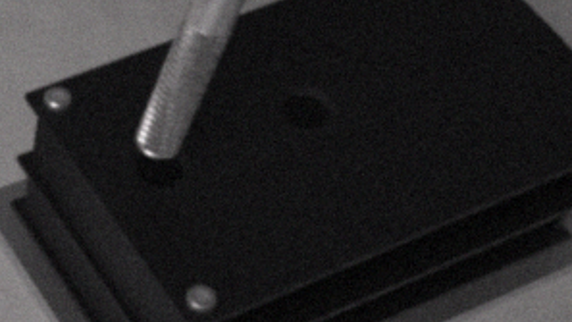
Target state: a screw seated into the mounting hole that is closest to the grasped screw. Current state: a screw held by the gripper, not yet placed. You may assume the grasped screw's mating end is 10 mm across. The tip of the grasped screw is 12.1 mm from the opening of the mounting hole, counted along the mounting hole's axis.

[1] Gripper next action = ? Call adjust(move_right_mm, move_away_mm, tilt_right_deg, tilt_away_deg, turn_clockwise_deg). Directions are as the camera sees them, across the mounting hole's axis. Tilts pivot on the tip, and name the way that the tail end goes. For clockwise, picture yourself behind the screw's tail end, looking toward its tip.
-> adjust(2.1, 4.7, -6, -6, 0)
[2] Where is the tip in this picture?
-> (157, 142)
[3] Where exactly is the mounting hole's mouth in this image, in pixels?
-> (160, 166)
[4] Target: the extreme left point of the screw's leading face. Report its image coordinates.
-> (136, 136)
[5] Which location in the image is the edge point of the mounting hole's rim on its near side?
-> (155, 184)
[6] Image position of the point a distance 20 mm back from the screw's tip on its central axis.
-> (187, 71)
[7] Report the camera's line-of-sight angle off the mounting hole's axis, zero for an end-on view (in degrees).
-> 42
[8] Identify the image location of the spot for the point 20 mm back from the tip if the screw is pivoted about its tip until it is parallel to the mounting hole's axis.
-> (175, 75)
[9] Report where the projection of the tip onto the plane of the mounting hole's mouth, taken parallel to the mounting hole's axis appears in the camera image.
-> (146, 179)
